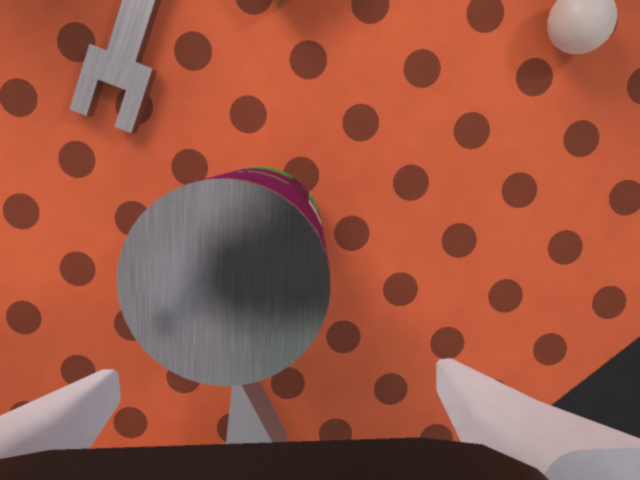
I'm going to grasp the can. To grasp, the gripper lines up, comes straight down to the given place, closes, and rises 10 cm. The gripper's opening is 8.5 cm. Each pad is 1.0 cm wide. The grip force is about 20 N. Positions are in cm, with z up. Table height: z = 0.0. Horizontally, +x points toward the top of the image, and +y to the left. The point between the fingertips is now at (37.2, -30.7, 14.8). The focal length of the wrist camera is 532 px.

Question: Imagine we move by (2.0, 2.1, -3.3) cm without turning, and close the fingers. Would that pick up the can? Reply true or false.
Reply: true

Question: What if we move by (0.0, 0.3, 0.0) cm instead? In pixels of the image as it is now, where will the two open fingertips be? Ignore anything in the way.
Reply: (109, 386) and (427, 375)

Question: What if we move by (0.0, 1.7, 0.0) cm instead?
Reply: (53, 386) and (372, 376)
